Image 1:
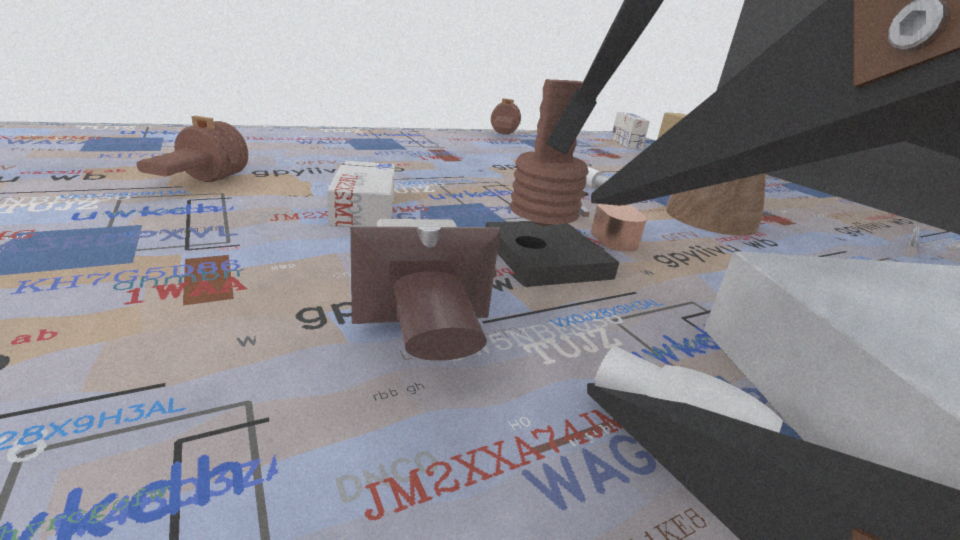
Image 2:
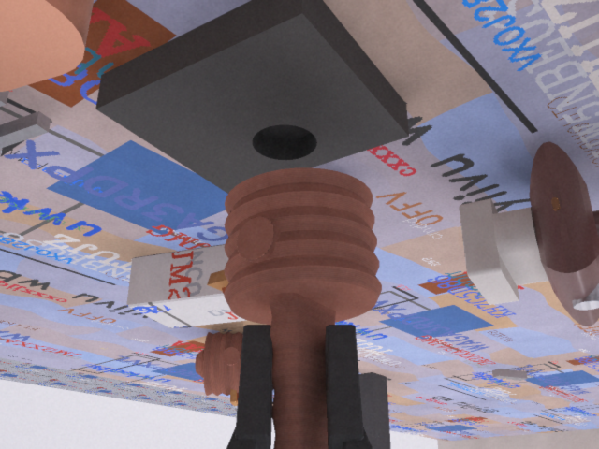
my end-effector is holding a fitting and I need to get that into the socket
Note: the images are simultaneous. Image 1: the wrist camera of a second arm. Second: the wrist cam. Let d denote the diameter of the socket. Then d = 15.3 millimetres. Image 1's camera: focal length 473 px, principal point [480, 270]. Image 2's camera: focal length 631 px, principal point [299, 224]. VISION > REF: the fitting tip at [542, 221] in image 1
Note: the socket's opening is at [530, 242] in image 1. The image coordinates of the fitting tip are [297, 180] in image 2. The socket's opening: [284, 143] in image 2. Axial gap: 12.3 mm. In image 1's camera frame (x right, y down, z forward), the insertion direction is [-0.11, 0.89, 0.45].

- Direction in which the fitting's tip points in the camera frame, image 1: [-0.09, 0.87, 0.48]
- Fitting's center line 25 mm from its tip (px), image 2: [302, 287]
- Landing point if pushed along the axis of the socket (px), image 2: [297, 134]
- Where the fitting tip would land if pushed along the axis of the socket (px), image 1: [538, 246]

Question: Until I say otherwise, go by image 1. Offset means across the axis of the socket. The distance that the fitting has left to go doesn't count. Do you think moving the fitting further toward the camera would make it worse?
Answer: Yes

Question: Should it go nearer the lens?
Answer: No
